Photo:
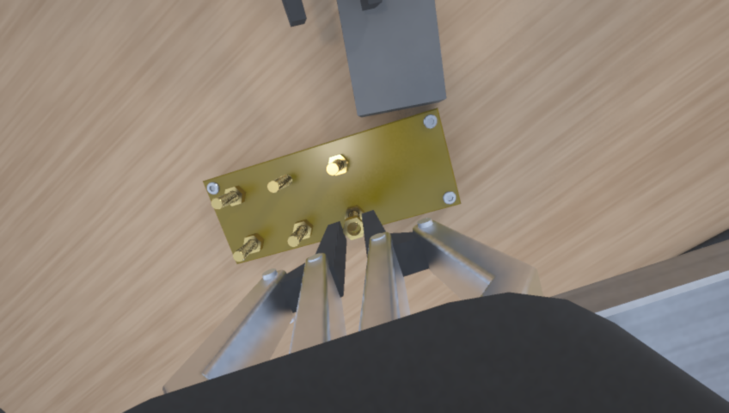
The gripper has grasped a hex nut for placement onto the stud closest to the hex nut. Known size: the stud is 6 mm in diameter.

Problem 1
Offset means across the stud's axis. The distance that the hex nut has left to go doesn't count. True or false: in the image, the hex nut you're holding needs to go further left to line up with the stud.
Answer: True
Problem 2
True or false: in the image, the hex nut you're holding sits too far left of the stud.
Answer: False
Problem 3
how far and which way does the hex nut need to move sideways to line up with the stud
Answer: 1.5 mm left
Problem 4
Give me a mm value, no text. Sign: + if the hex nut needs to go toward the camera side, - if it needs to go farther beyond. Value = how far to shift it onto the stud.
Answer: -1.3
